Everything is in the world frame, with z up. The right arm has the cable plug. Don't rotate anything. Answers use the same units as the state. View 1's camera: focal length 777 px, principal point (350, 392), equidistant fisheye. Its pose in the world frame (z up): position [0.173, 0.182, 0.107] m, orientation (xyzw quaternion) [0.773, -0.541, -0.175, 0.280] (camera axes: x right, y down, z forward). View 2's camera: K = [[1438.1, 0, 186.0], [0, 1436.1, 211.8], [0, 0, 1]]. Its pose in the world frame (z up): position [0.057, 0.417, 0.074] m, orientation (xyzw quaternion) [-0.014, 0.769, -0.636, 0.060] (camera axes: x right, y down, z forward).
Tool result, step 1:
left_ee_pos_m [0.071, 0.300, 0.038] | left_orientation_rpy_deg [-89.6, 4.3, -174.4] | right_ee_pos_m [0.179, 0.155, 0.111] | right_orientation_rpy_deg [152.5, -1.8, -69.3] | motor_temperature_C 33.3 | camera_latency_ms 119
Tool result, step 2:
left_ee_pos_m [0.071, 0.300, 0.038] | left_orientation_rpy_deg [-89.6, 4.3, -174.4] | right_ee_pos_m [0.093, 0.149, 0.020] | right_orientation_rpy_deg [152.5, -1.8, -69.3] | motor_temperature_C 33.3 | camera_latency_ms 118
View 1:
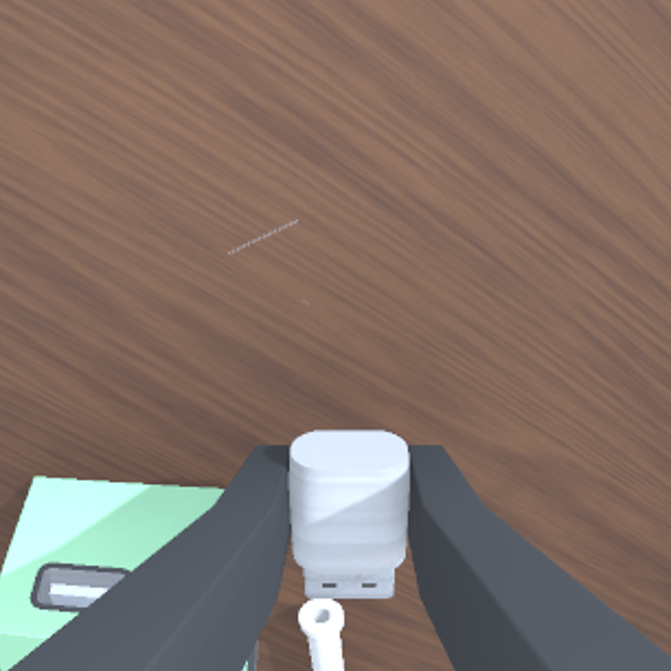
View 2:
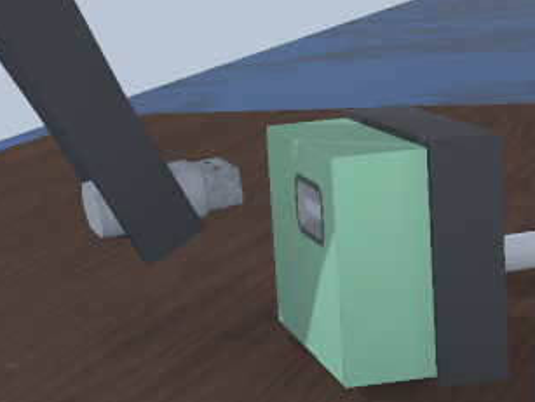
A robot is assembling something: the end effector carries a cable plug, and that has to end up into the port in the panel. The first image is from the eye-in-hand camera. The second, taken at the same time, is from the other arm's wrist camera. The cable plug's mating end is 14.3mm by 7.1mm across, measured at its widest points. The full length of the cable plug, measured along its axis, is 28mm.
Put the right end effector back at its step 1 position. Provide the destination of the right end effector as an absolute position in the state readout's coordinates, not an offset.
[0.179, 0.155, 0.111]
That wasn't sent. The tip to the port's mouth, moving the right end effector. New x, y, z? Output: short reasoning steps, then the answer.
Now at [0.093, 0.149, 0.020]
Move by [-0.016, 0.042, 0.001]
x: 0.093 - 0.016 = 0.077
y: 0.149 + 0.042 = 0.191
z: 0.020 + 0.001 = 0.021
Final answer: [0.077, 0.191, 0.021]
